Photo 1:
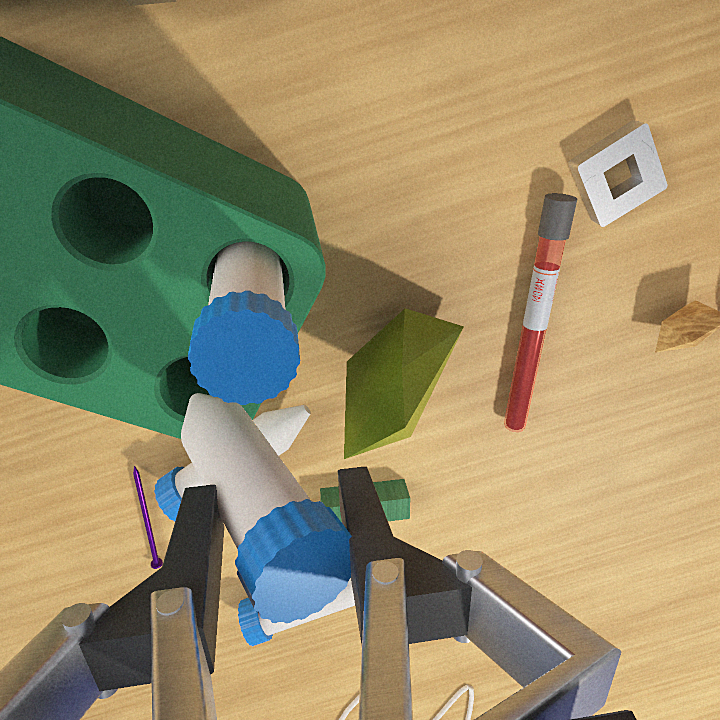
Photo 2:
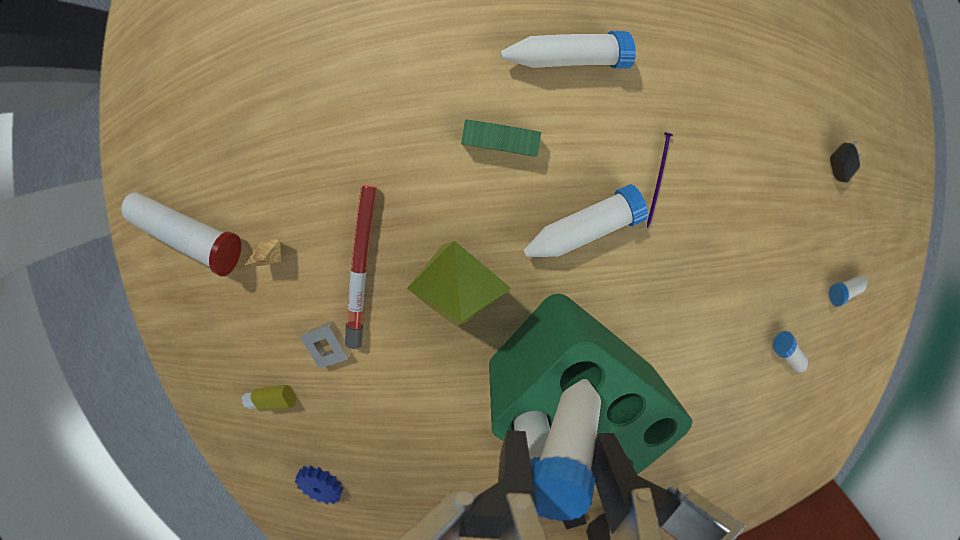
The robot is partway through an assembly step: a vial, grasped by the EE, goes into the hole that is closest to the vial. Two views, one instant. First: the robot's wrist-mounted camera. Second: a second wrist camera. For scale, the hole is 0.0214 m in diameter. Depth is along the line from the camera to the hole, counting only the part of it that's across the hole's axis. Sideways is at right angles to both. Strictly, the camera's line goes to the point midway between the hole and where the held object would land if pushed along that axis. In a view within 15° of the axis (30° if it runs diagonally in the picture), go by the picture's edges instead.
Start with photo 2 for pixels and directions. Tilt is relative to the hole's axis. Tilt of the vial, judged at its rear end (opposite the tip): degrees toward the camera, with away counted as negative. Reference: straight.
13°

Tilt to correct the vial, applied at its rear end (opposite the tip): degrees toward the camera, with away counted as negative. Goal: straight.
-13°

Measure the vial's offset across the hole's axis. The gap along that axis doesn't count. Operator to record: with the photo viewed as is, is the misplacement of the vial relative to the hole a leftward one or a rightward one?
Rightward

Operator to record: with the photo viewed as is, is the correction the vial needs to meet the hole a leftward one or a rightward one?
Leftward

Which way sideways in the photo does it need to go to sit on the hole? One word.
left

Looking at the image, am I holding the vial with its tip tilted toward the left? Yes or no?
No

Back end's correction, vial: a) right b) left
a

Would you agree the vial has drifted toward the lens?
Yes

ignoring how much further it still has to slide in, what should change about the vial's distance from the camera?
make it farther

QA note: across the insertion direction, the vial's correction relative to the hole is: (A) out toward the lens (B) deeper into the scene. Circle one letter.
B
